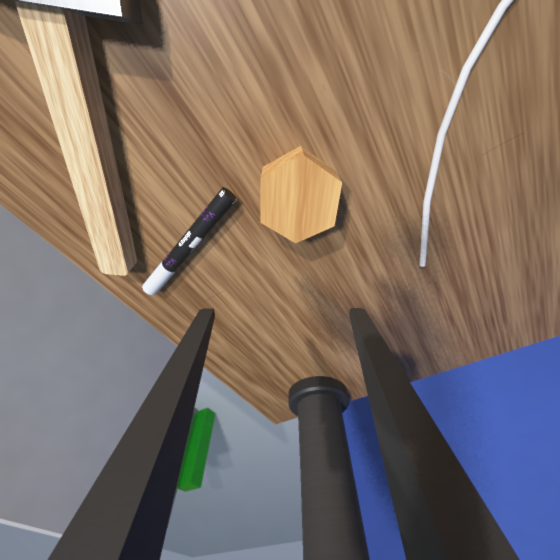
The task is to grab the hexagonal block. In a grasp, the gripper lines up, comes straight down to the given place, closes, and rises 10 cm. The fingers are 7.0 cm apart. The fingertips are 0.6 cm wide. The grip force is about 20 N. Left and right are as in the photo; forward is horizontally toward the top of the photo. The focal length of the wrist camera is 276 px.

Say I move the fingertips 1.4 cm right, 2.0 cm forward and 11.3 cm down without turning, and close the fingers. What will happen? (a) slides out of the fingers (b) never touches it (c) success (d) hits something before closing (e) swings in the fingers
c
